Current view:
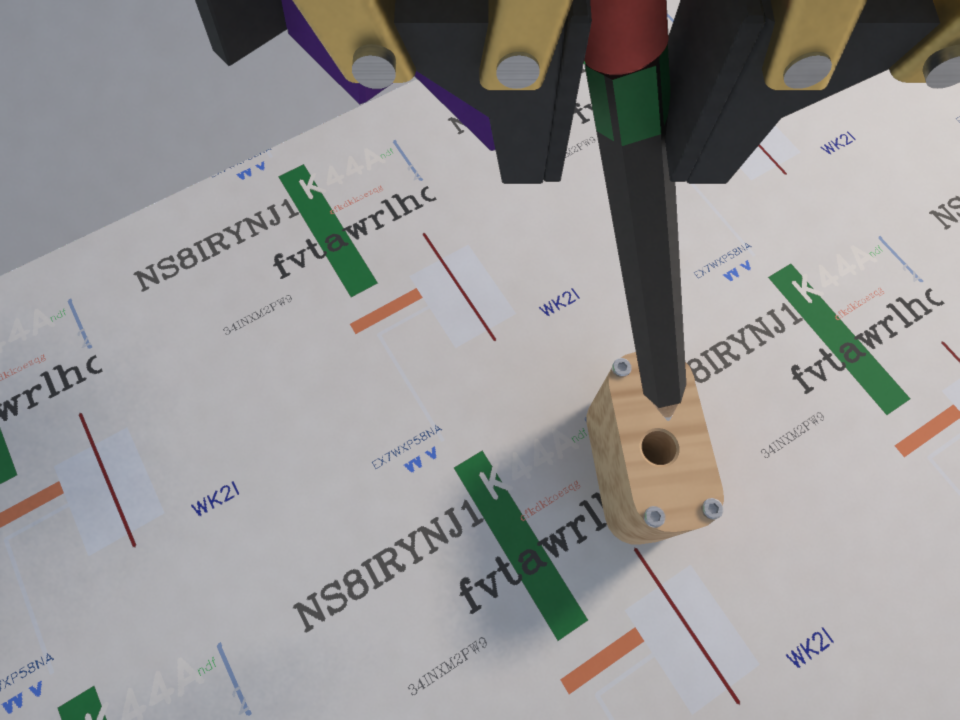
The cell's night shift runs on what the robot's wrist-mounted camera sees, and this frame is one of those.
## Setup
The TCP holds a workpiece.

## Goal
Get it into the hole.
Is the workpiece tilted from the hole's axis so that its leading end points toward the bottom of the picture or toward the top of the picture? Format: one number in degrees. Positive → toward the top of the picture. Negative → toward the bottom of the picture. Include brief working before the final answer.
Leading end at [668, 419]
50 mm back along its center line: [656, 321]
If it were straight, that would be at [735, 354]
The difference has a component of 39.3 px toward the top of the picture
At about 4.47 px/mm, that's 39.3 / 4.47 = 8.8 mm
Its rear end leans asin(8.8 / 50) = 10° that way, so its leading end points toward the bottom of the picture
=> -10
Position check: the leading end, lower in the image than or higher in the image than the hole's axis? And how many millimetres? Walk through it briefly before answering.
Leading end at [668, 419], hole at [659, 447]
Gap along the axis ≈ 41.1 mm
Pushed straight in, it lands at [634, 451]
Its miss has a component of 3.8 px toward the bottom of the picture
Scale that way ≈ 2.94 px/mm
Offset = 3.8 / 2.94 = 1.3 mm
=> Lower, 1.3 mm
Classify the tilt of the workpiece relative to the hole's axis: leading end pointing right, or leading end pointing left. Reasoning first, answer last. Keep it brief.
Leading end at [668, 419]
50 mm back along its center line: [656, 321]
If it were straight, that would be at [735, 354]
The difference has a component of 69.1 px left
At about 4.8 px/mm, that's 69.1 / 4.8 = 14.4 mm
Its rear end leans asin(14.4 / 50) = 17° that way, so its leading end points right
=> Right
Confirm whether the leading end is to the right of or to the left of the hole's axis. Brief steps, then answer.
Leading end at [668, 419], hole at [659, 447]
Gap along the axis ≈ 41.1 mm
Pushed straight in, it lands at [634, 451]
Its miss has a component of 25.1 px left
Scale that way ≈ 2.97 px/mm
Offset = 25.1 / 2.97 = 8.5 mm
=> Left
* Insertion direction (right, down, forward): [0.00, 0.35, 0.94]
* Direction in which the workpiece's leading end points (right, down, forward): [0.29, 0.49, 0.82]
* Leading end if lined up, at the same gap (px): [698, 414]
